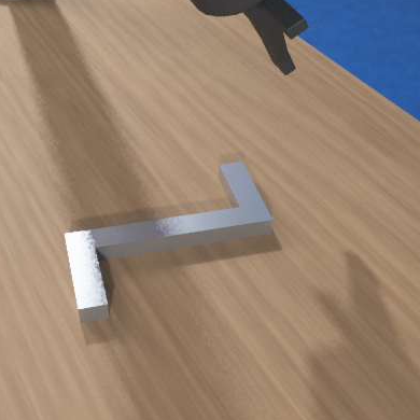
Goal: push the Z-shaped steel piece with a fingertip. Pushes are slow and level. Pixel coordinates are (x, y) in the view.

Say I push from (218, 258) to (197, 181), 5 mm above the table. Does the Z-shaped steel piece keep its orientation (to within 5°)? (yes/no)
no
